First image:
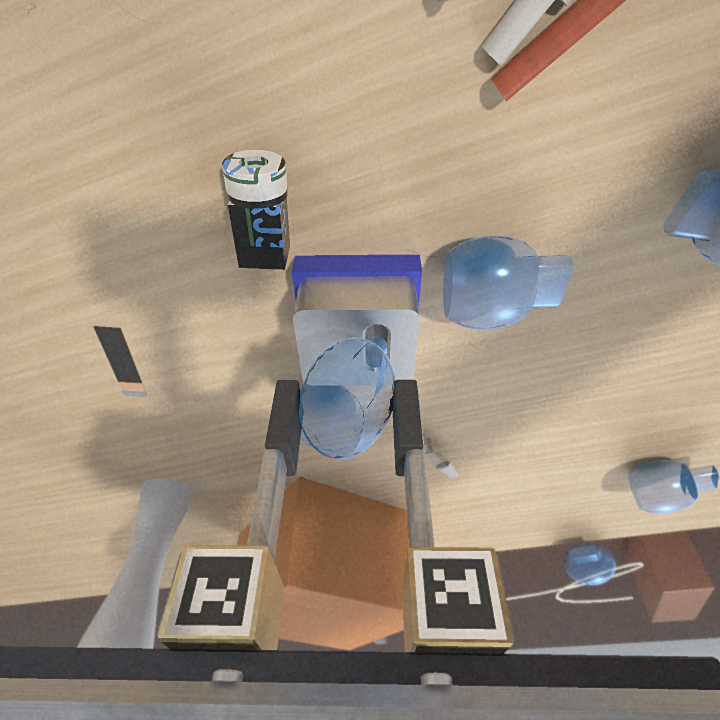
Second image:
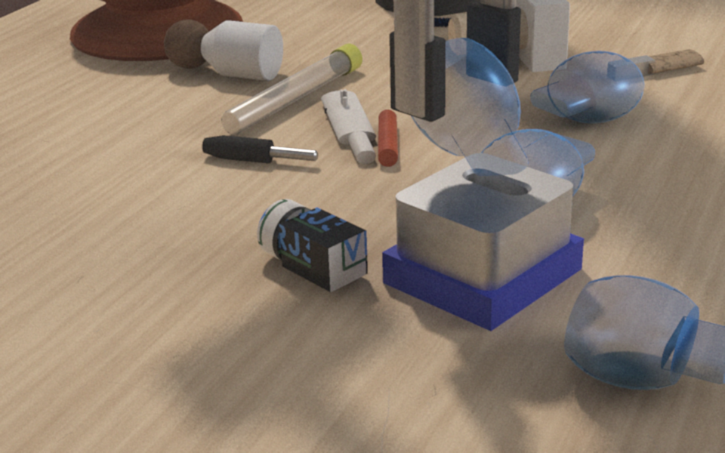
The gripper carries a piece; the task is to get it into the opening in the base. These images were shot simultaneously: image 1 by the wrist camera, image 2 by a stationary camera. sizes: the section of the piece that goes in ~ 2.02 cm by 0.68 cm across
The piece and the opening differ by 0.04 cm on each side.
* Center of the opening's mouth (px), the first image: (376,349)
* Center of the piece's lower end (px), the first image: (376,362)
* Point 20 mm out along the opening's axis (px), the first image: (377,393)
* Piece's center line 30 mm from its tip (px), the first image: (343,404)
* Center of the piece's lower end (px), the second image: (502,168)
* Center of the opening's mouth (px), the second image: (496,181)
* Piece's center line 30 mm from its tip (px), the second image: (452,85)
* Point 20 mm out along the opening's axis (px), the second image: (498,118)
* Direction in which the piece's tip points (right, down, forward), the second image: [0.51, 0.76, 0.42]
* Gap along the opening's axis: 4.8 mm
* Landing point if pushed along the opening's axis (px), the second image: (501,183)
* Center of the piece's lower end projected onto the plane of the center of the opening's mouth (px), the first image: (376,352)
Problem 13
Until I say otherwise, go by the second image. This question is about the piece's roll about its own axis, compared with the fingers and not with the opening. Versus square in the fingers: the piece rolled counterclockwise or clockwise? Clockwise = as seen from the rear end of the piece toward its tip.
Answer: Clockwise
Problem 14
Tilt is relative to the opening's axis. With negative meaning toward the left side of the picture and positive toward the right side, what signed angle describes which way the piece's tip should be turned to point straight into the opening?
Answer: -28°
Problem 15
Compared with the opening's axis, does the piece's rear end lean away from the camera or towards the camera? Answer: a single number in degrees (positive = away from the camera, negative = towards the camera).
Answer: -4
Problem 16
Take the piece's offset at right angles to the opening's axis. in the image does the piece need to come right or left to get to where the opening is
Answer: left
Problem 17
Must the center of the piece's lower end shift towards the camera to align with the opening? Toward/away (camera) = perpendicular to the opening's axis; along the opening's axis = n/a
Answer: No
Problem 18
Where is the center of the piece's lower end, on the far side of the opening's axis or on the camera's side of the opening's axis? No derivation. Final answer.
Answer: Camera's side
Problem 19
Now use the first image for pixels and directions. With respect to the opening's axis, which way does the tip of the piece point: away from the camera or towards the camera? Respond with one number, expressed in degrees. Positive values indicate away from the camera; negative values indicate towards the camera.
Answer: 22
